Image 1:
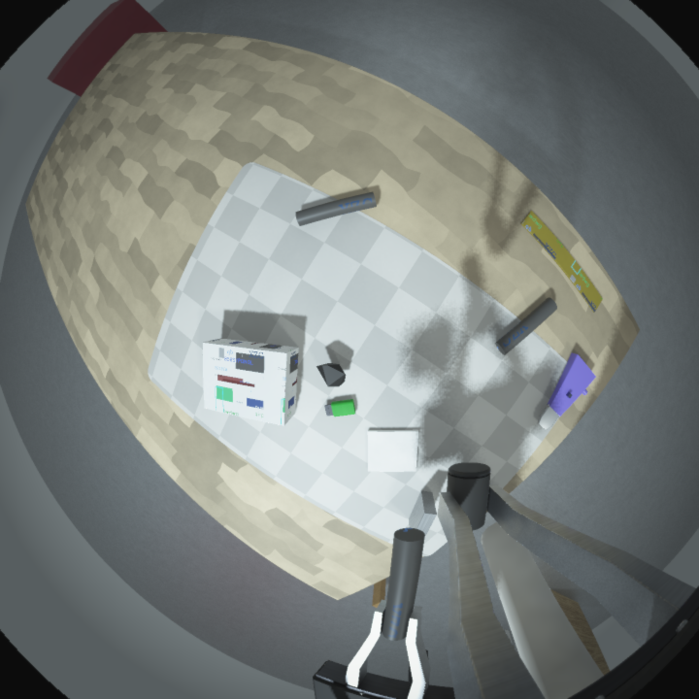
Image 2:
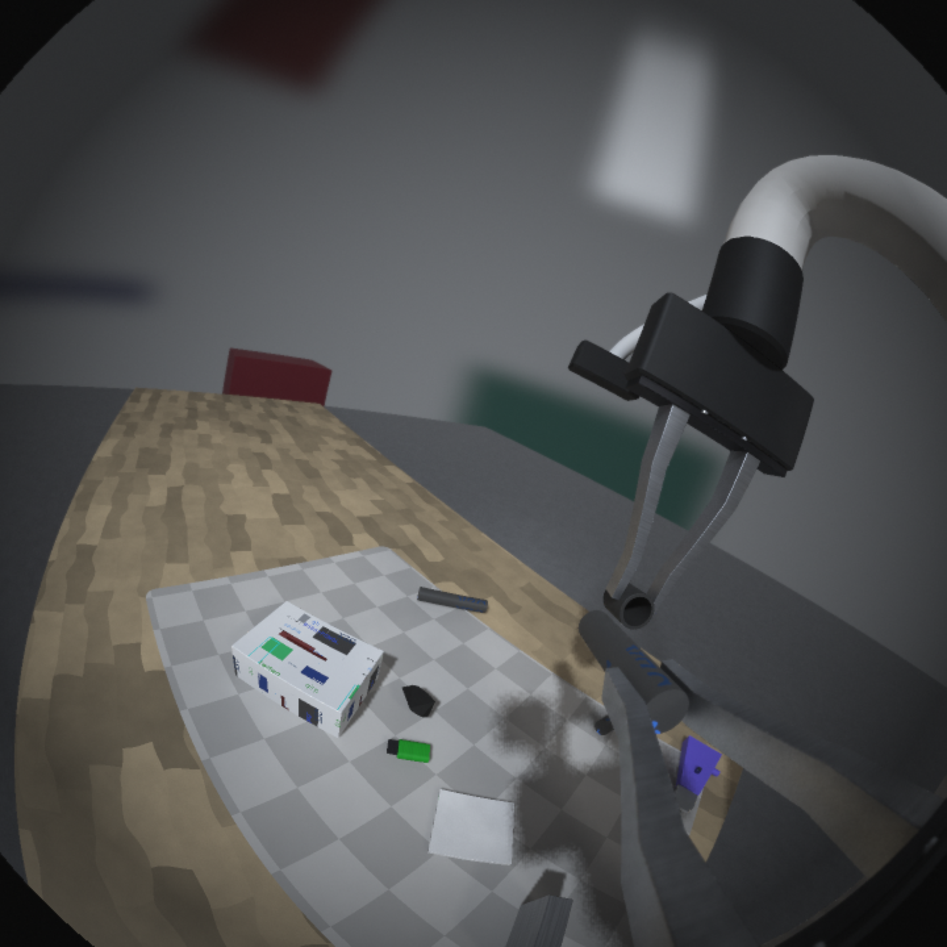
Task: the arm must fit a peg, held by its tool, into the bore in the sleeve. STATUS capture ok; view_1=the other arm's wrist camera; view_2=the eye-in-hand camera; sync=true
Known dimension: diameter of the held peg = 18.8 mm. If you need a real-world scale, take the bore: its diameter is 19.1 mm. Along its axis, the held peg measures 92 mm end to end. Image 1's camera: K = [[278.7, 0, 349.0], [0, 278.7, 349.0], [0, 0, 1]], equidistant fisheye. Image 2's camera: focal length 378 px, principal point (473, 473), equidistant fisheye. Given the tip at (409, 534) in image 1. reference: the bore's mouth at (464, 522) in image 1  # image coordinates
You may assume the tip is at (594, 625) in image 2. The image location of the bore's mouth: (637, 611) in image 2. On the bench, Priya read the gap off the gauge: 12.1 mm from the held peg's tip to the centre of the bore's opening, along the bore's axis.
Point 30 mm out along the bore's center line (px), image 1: (457, 564)
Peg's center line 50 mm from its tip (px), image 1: (401, 594)
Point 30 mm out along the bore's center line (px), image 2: (659, 628)
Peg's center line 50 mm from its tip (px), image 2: (625, 663)
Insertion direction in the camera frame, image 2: [0.01, 0.03, 1.00]
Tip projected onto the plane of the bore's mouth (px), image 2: (588, 618)
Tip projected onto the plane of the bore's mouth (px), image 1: (410, 517)
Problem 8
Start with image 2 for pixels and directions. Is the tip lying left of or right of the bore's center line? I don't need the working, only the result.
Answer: Left
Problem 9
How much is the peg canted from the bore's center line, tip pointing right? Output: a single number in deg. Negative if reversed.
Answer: +1
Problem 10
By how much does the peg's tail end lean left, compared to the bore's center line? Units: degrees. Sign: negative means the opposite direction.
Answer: +1
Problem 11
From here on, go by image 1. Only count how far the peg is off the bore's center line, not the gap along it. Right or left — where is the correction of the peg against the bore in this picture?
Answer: Right
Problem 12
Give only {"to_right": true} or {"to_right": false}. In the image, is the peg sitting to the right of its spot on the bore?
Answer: {"to_right": false}
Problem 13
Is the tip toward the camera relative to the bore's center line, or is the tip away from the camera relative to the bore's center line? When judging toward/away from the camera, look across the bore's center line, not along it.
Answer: Away
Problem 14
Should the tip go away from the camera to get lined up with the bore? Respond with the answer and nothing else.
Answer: No
